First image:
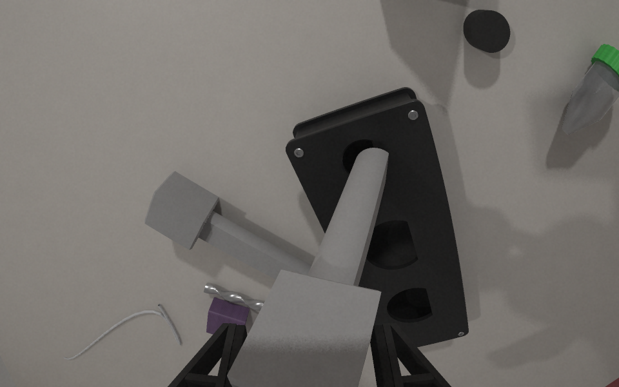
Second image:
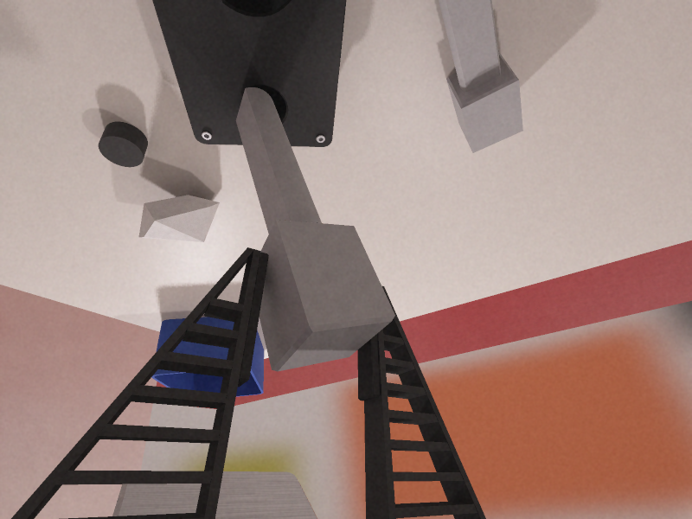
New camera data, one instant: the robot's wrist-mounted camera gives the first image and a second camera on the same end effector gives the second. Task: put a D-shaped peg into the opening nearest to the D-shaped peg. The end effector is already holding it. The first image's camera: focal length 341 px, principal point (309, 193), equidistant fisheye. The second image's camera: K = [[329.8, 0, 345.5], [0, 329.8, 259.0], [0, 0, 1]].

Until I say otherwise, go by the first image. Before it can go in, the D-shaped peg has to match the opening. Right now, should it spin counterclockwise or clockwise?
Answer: counterclockwise
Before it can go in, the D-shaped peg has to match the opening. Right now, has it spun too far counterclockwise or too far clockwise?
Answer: clockwise
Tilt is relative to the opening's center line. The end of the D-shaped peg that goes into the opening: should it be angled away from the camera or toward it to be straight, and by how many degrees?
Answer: Away from the camera, 3.5°
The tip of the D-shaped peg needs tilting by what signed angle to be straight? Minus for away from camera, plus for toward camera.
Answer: -3.5°
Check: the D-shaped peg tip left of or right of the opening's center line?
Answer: Right
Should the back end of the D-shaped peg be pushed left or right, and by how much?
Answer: Right, 12.8°
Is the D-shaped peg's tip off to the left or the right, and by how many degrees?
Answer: The right, 12.8°
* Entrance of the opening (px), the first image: (364, 161)
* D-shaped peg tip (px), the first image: (375, 166)
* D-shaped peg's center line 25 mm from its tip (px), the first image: (364, 202)
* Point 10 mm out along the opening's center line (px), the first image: (365, 172)
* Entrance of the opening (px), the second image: (263, 108)
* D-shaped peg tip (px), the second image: (252, 108)
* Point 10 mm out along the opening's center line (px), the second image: (262, 123)
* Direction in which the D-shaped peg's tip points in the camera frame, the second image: [-0.34, -0.81, 0.49]
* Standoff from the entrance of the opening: 3.3 mm
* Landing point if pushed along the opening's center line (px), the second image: (252, 103)
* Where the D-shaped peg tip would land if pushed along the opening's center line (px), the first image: (374, 162)
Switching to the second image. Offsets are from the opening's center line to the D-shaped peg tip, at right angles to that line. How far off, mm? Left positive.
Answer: 4.2 mm
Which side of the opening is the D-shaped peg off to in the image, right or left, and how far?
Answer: Left, 4.2 mm
